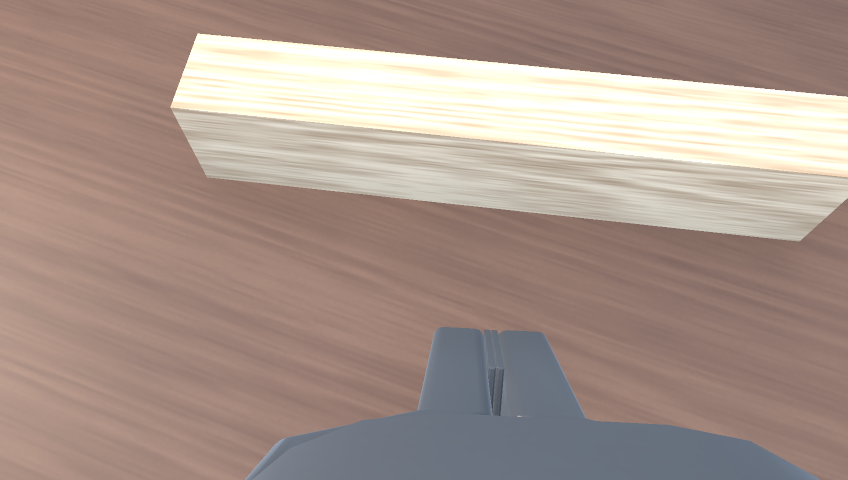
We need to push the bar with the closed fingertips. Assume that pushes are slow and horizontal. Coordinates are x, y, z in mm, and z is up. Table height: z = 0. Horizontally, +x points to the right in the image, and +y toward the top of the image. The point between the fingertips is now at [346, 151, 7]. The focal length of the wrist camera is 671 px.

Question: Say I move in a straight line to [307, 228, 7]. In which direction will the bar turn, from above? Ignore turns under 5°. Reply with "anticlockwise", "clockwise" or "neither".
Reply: clockwise

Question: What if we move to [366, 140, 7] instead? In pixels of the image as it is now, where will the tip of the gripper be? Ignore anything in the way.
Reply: [614, 423]

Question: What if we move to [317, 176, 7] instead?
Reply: [335, 234]
